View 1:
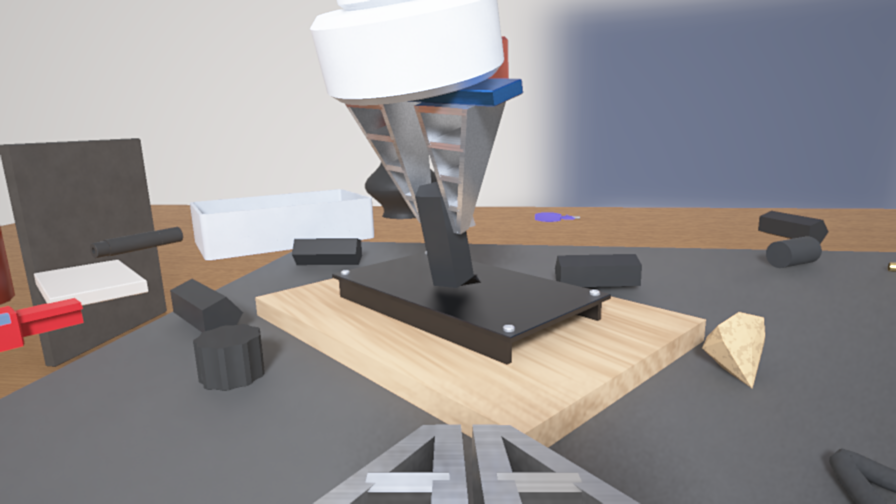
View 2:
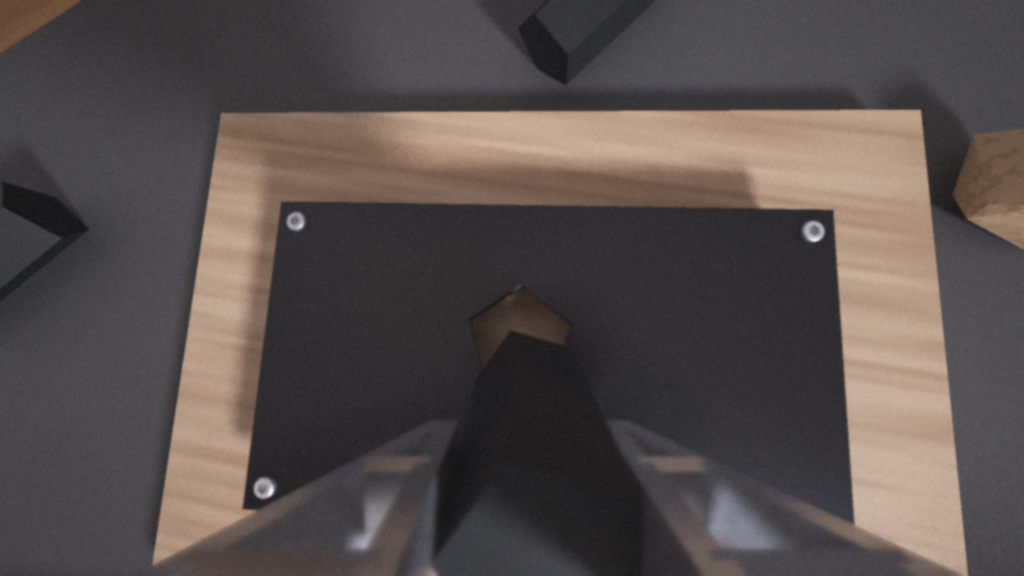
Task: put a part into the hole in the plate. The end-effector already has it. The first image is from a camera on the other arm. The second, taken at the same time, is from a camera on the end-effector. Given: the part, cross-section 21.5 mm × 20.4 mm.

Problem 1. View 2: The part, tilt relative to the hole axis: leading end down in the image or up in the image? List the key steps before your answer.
Leading end at (527, 377)
30 mm back along its center line: (535, 452)
If it were straight, that would be at (519, 394)
The difference has a component of 59.6 px down in the image
At about 7.21 px/mm, that's 59.6 / 7.21 = 8.3 mm
Its tail end leans asin(8.3 / 30) = 16° that way, so its leading end points up in the image
Answer: up
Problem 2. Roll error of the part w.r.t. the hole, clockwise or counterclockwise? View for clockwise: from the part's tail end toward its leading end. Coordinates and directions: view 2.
counterclockwise
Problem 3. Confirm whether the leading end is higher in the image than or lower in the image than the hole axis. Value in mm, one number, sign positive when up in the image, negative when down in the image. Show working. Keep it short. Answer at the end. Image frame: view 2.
Leading end at (527, 377), hole at (518, 339)
Gap along the axis ≈ 3.5 mm
Pushed straight in, it lands at (528, 376)
Its miss has a component of 36.8 px down in the image
Scale that way ≈ 4.46 px/mm
Offset = 36.8 / 4.46 = 8.3 mm
Answer: -8.3
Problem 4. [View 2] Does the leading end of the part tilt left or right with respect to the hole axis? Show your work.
Leading end at (527, 377)
30 mm back along its center line: (535, 452)
If it were straight, that would be at (519, 394)
The difference has a component of 15.8 px right
At about 6.95 px/mm, that's 15.8 / 6.95 = 2.3 mm
Its tail end leans asin(2.3 / 30) = 4° that way, so its leading end points left
Answer: left
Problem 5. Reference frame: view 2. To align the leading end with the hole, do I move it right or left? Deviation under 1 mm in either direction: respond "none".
left
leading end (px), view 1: (452, 277)
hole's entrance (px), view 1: (460, 279)
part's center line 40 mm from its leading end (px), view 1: (439, 207)
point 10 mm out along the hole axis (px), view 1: (460, 261)
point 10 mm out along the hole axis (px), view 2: (515, 339)
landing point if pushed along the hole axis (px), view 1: (452, 283)
